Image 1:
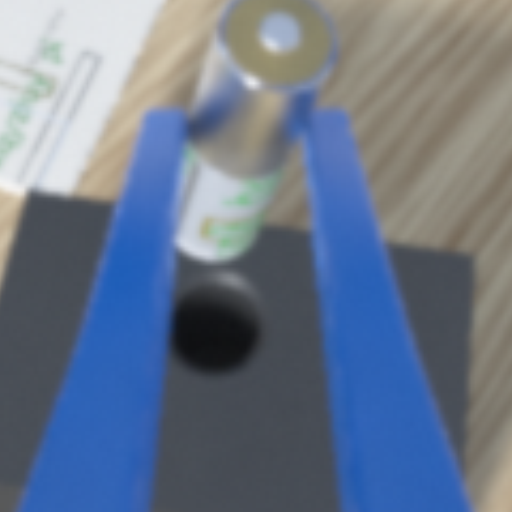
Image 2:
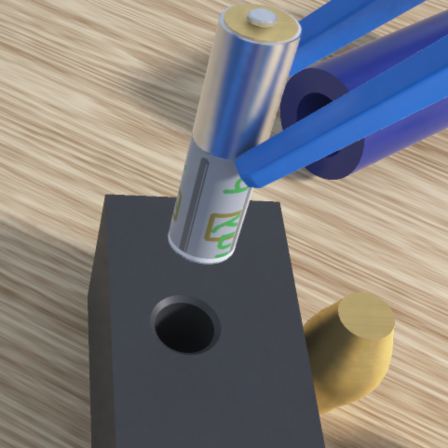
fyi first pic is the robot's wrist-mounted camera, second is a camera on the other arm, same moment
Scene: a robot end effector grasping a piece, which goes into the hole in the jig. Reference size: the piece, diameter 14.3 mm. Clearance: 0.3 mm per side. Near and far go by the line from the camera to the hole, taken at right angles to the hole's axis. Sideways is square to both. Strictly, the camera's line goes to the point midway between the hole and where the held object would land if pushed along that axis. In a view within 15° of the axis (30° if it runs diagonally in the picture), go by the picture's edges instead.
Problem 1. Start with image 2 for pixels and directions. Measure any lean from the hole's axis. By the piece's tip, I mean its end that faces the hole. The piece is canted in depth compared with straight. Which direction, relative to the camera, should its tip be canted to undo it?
Away from the camera
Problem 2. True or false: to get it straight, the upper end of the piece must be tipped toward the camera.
True
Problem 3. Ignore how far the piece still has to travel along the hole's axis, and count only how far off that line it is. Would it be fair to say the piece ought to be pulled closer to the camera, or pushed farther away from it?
pushed
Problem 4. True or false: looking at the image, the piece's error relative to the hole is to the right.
False
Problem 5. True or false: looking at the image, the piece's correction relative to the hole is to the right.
True
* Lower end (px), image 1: (211, 212)
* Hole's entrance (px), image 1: (214, 322)
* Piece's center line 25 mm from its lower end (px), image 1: (241, 133)
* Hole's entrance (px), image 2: (185, 324)
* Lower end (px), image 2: (200, 242)
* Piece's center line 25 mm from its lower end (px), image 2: (227, 144)
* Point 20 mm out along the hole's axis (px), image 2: (202, 276)
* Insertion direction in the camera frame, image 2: [-0.06, 0.54, 0.84]
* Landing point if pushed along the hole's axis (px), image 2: (173, 325)
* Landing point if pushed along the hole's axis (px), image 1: (215, 303)
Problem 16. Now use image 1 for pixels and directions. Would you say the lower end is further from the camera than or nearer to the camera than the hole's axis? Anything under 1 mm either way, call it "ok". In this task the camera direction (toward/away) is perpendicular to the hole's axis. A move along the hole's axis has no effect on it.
Further
